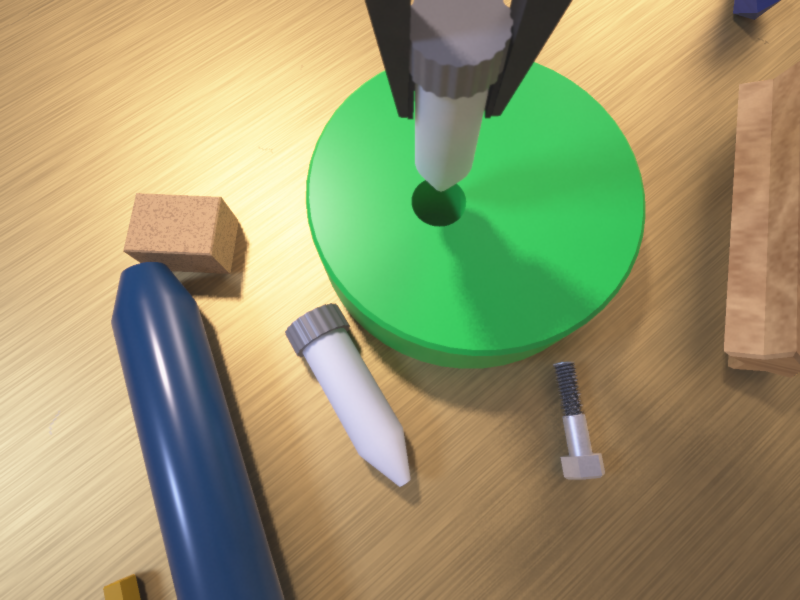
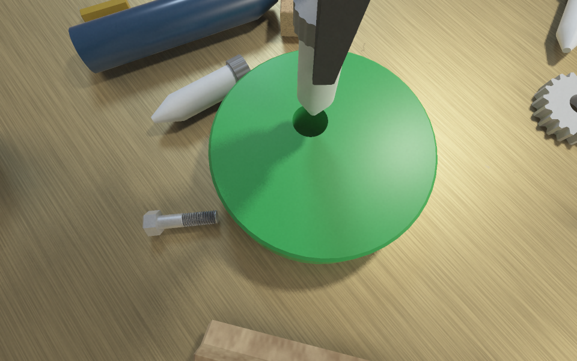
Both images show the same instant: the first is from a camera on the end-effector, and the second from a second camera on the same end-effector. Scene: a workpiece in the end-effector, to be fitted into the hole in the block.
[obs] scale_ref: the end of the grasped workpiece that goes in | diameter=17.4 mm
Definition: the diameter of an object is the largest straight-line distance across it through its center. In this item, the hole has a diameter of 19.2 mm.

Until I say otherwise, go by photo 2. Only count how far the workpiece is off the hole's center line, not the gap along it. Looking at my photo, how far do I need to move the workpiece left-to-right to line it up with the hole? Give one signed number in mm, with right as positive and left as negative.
-0.9 mm

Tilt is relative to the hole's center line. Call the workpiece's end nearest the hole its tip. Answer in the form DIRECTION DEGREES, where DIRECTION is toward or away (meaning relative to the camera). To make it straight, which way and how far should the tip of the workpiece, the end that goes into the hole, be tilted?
away 2

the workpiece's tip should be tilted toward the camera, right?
no
